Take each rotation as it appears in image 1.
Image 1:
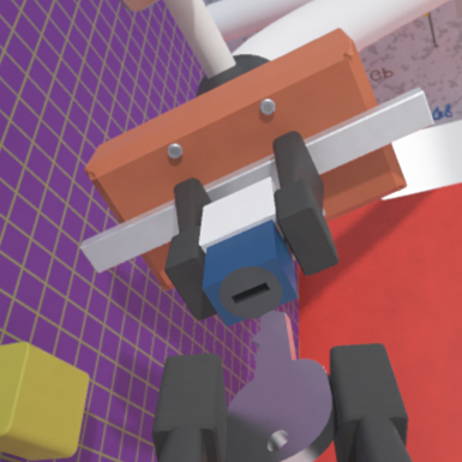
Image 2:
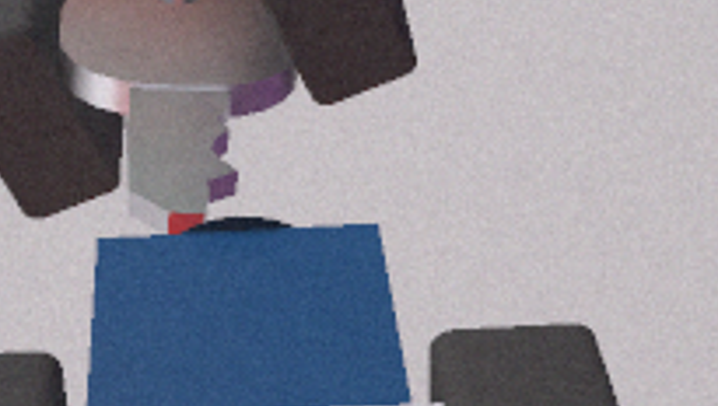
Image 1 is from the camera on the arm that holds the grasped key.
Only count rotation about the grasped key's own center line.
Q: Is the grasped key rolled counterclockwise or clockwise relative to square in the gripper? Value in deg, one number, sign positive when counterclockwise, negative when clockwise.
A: 28

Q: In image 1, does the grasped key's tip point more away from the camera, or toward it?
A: Away

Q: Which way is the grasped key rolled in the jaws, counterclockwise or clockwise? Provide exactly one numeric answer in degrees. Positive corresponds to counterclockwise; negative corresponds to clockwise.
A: 28
